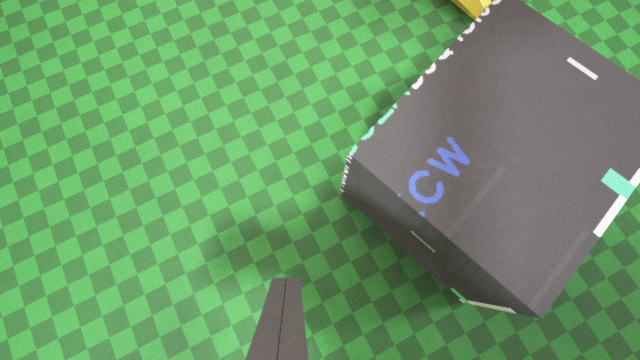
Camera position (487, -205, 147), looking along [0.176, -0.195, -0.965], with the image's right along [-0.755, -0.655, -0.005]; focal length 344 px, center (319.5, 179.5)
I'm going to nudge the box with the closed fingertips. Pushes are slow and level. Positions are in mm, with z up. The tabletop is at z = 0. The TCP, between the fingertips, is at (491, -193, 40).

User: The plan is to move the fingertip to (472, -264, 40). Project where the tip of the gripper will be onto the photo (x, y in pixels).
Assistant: (475, 163)

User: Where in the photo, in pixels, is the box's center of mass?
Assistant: (481, 159)

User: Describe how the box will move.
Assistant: It slides along with almost no turn.
